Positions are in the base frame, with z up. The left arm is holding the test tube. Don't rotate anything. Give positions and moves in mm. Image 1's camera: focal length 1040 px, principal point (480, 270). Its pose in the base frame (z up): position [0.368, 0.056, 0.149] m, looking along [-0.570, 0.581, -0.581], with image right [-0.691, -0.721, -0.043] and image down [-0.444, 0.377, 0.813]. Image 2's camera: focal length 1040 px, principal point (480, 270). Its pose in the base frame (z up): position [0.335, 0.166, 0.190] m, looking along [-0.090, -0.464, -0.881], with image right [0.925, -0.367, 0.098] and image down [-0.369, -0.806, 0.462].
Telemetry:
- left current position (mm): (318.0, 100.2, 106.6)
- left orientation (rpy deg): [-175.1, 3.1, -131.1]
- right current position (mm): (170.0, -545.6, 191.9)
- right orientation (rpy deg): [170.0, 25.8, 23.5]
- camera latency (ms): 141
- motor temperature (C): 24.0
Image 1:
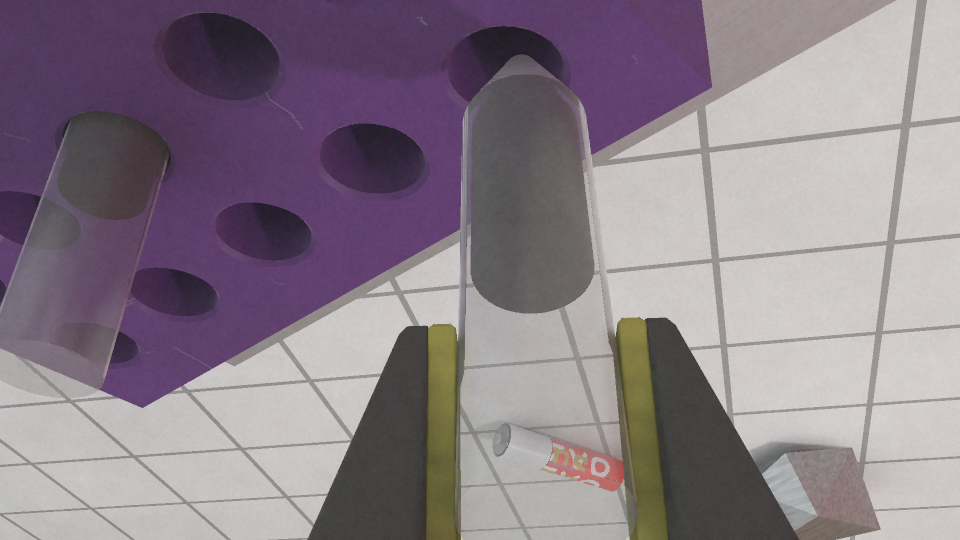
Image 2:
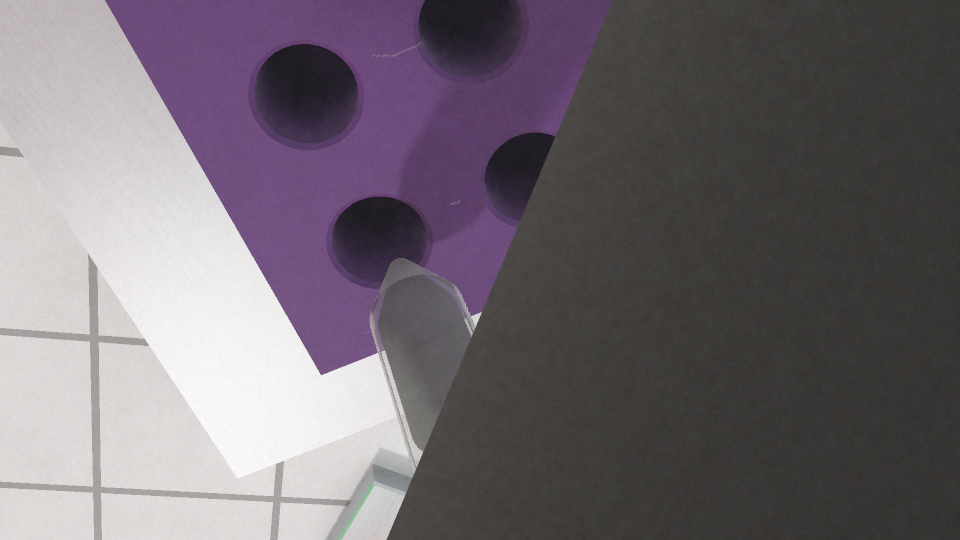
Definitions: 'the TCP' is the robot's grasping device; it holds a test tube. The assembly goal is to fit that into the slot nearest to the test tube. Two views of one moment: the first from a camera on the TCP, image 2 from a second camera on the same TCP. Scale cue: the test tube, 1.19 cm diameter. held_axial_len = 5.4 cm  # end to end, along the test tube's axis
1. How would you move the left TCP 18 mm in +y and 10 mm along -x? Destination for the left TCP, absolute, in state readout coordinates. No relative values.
(308.0, 118.2, 106.6)
